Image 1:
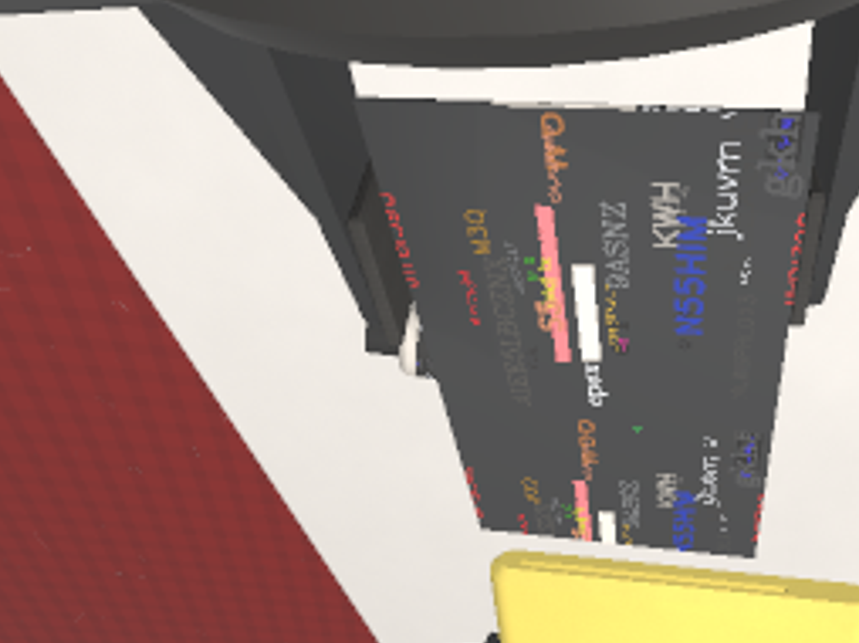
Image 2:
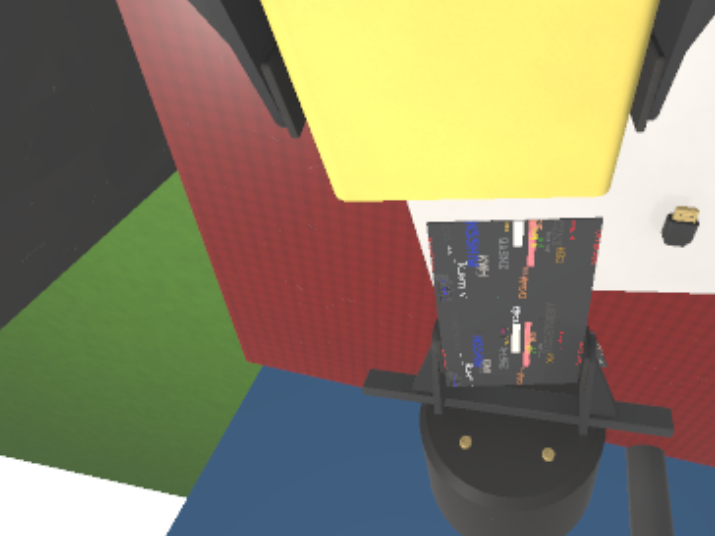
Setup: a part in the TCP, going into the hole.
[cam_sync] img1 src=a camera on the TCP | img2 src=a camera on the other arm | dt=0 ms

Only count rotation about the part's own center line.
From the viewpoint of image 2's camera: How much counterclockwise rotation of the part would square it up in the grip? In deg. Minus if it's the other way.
-10
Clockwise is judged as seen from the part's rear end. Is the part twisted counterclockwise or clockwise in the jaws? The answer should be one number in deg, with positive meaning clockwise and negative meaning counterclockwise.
10
